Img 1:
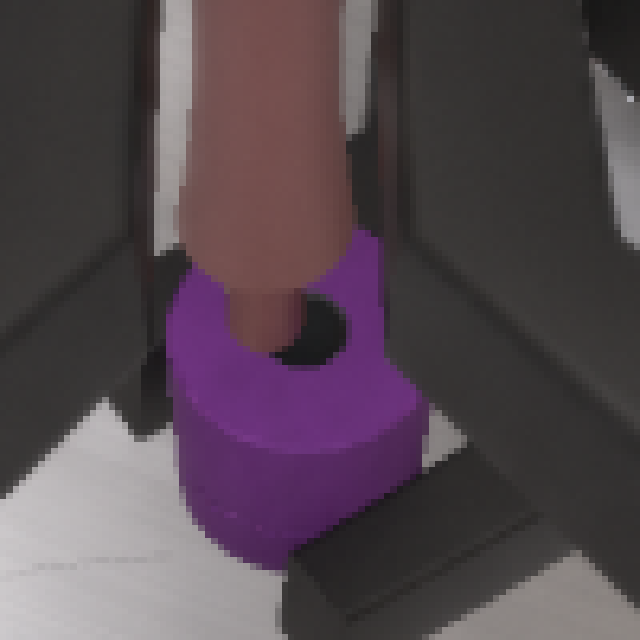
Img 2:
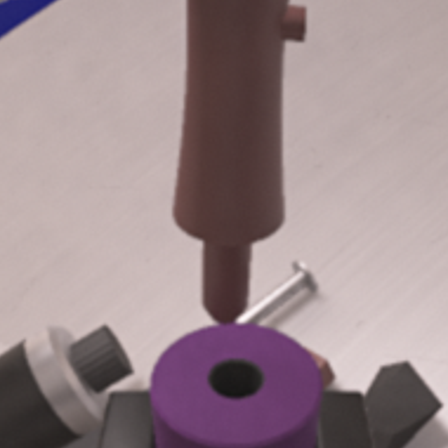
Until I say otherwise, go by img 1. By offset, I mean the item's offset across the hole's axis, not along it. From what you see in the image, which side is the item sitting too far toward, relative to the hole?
The left
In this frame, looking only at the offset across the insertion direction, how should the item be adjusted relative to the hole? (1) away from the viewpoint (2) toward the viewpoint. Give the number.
1
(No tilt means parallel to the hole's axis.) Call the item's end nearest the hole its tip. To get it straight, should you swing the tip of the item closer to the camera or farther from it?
farther
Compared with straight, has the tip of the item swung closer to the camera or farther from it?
closer
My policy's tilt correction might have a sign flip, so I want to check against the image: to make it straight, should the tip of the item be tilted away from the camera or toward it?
The tip should be tilted away from the camera.
